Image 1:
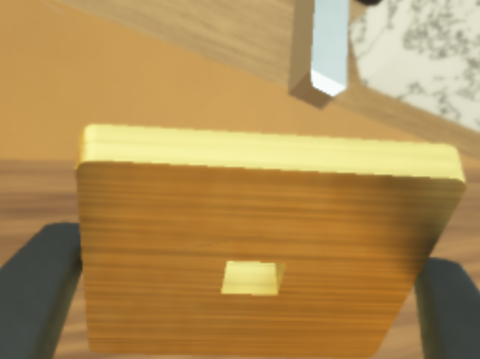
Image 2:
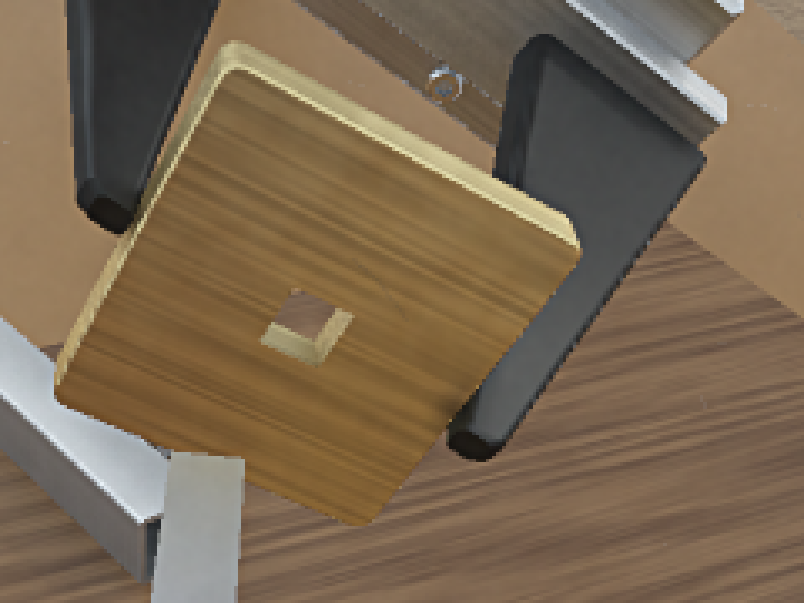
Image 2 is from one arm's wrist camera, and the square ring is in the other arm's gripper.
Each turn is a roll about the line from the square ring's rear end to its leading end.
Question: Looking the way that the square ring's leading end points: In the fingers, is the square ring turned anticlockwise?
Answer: No
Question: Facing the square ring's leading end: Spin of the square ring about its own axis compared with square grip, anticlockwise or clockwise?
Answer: Anticlockwise
